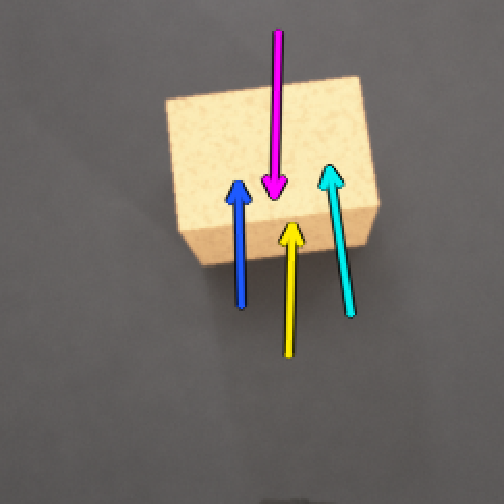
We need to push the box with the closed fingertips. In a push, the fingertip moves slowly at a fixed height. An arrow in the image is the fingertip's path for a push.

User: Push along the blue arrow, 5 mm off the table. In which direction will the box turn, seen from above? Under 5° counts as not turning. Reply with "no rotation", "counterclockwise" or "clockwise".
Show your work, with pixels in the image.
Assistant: The push goes from [241, 305] to [238, 184].
In the image, it goes mostly up.
The center of mass is at [274, 178]. Projected to the push's height, it's at [276, 196].
The push's line passes left of the center of mass.
Pushing up, left of the center of mass, turns it clockwise.
Answer: clockwise
